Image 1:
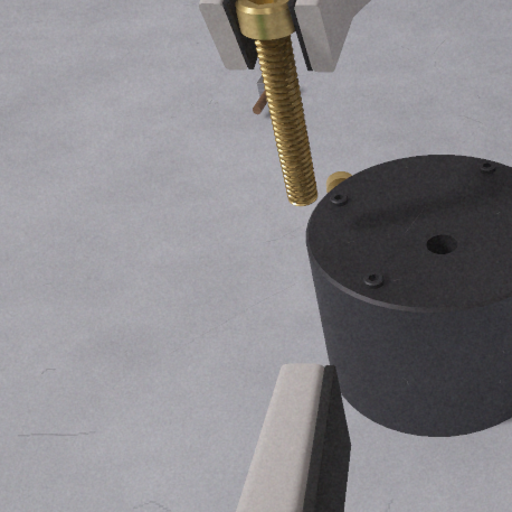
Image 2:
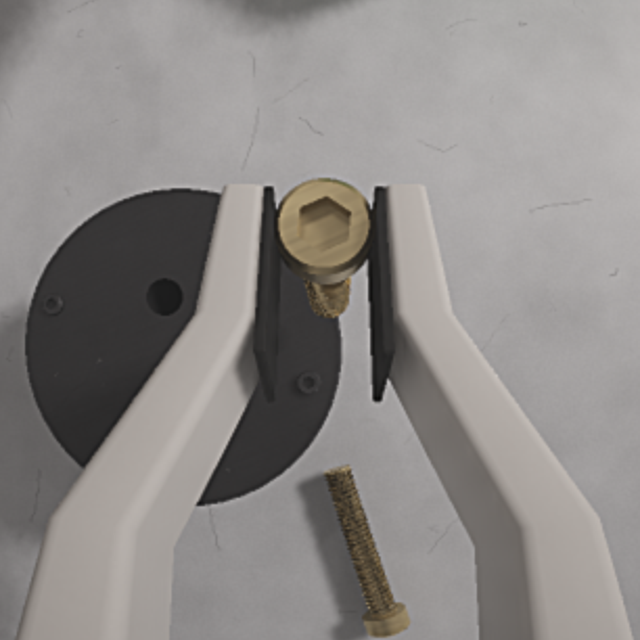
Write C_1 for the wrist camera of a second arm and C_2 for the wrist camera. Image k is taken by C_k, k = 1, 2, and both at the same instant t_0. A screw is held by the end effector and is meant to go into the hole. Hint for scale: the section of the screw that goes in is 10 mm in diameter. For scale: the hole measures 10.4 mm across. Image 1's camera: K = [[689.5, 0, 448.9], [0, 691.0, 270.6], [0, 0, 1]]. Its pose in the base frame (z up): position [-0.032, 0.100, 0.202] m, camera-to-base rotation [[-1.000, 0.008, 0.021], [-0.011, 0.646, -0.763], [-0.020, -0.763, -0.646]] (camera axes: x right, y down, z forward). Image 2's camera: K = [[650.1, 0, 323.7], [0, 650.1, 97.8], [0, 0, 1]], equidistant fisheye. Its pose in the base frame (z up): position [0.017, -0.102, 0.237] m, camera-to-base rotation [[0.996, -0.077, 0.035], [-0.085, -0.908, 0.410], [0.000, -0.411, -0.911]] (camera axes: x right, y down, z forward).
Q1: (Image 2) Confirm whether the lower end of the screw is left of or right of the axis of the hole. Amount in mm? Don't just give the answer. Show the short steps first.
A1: Leading end at [329, 299], hole at [164, 297]
Gap along the axis ≈ 15.5 mm
Pushed straight in, it lands at [328, 305]
Its miss has a component of 165.3 px right
Scale that way ≈ 3.69 px/mm
Offset = 165.3 / 3.69 = 44.8 mm
=> right, 44.8 mm
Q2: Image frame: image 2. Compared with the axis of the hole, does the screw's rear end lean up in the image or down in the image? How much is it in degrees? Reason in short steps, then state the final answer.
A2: Leading end at [329, 299]
50 mm back along its center line: [325, 248]
If it were straight, that would be at [331, 265]
The difference has a component of 17.7 px up in the image
At about 5.72 px/mm, that's 17.7 / 5.72 = 3.1 mm
Its rear end leans asin(3.1 / 50) = 4° that way, so its leading end points down in the image
=> up, 4°
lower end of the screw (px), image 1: [303, 197]
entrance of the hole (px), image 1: [442, 244]
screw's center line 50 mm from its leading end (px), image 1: [275, 51]
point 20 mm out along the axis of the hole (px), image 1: [440, 193]
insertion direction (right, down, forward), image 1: [0.02, 0.76, 0.65]
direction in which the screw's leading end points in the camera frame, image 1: [0.01, 0.72, 0.69]
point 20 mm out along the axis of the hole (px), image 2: [145, 287]
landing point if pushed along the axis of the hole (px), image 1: [310, 236]
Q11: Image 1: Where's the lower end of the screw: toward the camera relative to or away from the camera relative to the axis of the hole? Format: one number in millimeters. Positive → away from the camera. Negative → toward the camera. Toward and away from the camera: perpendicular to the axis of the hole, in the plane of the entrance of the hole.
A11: 12.1
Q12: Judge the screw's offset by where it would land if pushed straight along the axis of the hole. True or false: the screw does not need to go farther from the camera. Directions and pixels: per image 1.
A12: True
